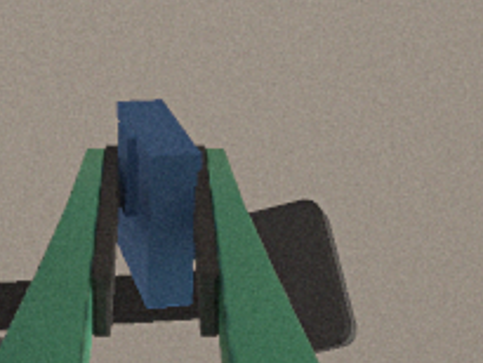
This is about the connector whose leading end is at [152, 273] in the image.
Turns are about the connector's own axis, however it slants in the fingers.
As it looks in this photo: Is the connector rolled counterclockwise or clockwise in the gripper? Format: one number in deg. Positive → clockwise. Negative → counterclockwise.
-13.0
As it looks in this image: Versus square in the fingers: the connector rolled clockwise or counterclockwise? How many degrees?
13.0° counterclockwise
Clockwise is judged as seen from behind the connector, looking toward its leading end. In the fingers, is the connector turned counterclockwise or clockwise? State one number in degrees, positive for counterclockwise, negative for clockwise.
13.0
